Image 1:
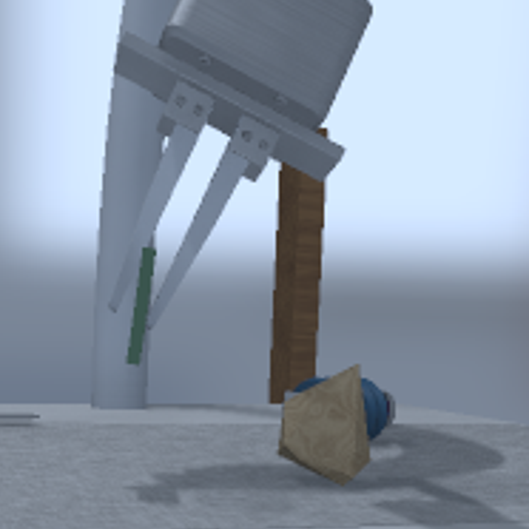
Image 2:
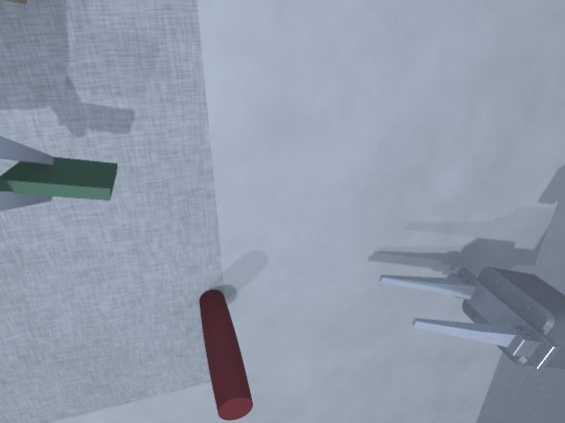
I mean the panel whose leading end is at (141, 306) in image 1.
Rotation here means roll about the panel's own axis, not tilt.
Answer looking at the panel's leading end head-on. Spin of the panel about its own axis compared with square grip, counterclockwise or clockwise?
Counterclockwise
